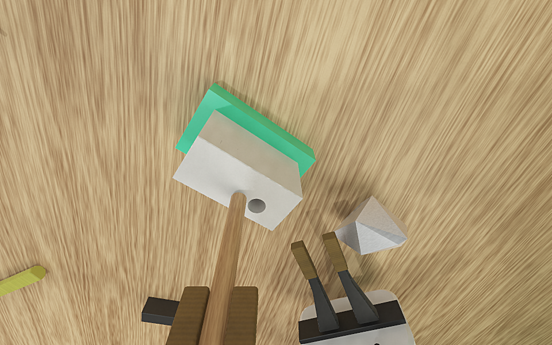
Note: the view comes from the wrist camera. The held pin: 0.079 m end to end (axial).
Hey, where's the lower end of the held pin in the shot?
(238, 198)
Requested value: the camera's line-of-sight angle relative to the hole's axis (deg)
38°
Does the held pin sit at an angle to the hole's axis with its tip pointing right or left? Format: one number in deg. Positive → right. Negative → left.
-1
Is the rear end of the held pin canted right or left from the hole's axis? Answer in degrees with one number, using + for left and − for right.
-1
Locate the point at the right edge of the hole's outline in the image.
(265, 207)
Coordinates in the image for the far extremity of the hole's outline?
(255, 213)
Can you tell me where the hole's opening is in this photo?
(256, 206)
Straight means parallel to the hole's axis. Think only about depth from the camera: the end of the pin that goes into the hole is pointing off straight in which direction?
Toward the camera
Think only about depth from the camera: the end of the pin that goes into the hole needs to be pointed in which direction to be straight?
Away from the camera
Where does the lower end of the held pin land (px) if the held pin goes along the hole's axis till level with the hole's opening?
(239, 196)
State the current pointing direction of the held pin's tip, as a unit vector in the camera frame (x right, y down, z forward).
[0.00, -0.55, 0.83]
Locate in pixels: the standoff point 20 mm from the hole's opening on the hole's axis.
(254, 231)
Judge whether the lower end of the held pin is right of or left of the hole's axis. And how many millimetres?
Left, 10.3 mm
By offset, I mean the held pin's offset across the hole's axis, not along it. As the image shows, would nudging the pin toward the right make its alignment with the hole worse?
No
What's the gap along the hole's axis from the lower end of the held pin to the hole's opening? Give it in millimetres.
2.2 mm
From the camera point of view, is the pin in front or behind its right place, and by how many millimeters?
In front, 5.1 mm
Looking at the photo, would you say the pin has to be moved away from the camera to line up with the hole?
Yes
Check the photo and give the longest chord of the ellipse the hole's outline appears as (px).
18 px
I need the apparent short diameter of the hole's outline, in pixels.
14 px
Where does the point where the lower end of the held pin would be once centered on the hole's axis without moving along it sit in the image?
(256, 208)
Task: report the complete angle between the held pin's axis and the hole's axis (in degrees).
3°
